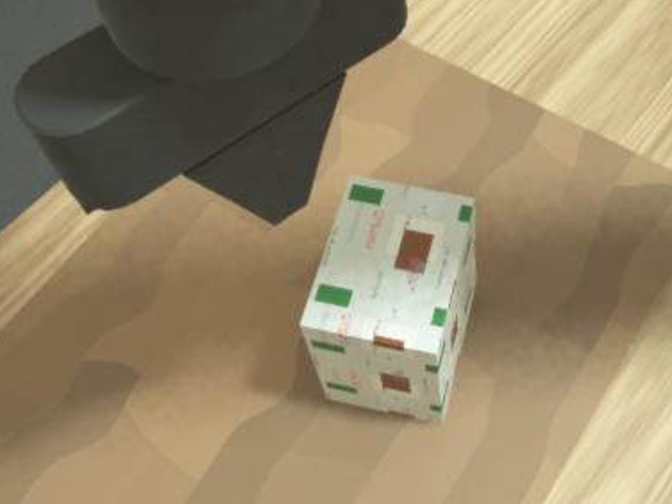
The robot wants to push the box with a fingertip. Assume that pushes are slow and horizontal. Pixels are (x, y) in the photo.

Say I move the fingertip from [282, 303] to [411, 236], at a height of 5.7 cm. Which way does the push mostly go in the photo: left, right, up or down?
right

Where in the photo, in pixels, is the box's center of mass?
[397, 303]

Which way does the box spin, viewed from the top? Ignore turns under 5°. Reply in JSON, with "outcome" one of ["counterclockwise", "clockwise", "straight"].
{"outcome": "clockwise"}
